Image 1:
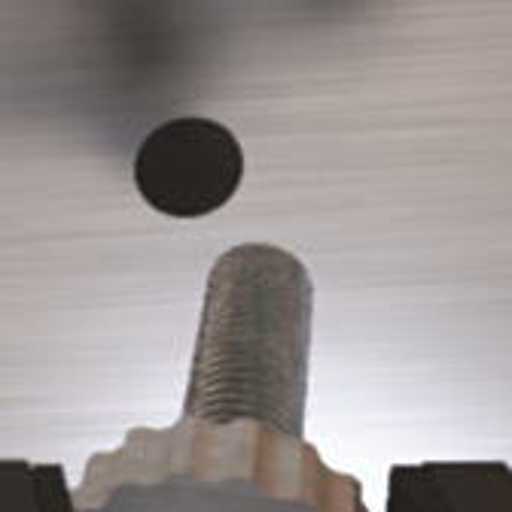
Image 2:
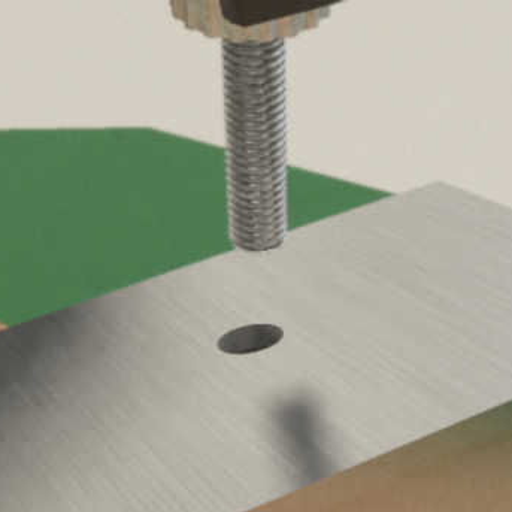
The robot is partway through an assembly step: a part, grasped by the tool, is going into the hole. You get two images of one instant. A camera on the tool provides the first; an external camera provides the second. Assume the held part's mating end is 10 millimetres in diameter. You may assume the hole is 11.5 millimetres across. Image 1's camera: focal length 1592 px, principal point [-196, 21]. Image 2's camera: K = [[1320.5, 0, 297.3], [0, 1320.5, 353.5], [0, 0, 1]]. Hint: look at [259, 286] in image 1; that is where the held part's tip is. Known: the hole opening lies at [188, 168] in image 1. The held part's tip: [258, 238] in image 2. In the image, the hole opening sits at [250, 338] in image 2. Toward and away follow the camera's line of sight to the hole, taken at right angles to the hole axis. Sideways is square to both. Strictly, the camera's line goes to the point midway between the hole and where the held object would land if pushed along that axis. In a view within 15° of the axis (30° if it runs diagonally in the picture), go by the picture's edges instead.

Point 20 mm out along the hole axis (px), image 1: [236, 250]
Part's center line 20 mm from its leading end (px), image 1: [245, 395]
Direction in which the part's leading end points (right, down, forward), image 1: [0.32, -0.32, 0.89]
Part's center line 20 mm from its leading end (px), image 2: [255, 136]
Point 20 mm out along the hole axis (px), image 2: [227, 228]
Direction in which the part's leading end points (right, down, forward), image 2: [0.00, 0.75, 0.66]
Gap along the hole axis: 15.2 mm
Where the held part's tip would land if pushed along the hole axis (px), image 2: [274, 320]
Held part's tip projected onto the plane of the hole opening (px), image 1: [221, 221]

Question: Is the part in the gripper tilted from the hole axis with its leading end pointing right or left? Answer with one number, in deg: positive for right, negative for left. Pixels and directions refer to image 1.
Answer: 16

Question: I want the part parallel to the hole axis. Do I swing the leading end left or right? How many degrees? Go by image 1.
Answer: 16 degrees left

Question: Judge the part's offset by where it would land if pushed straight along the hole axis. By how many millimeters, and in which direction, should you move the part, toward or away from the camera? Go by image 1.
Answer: 7.2 mm toward the camera

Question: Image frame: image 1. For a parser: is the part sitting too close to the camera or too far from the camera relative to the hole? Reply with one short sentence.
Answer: It is too far from the camera.

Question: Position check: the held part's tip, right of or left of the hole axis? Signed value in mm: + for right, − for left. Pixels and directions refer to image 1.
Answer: 0.2

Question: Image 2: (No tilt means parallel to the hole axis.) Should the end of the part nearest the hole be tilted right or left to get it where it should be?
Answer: right

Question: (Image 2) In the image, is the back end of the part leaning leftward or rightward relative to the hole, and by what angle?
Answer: Rightward, 7°

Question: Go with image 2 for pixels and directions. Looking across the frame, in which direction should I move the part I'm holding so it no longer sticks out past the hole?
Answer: To the left.

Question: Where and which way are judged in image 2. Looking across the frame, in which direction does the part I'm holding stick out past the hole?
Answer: To the right.
